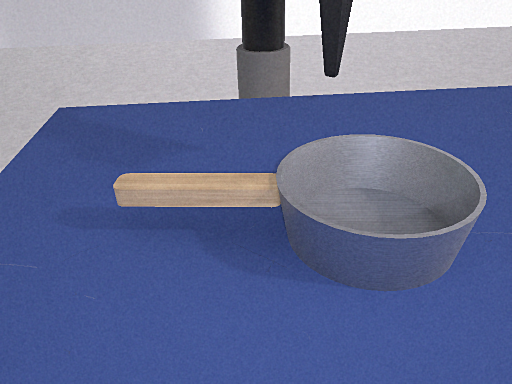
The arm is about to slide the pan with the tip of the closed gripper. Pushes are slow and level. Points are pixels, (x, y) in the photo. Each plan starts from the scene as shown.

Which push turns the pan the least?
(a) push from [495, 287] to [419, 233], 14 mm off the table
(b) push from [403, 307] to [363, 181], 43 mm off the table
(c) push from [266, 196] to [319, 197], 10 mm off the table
(b)
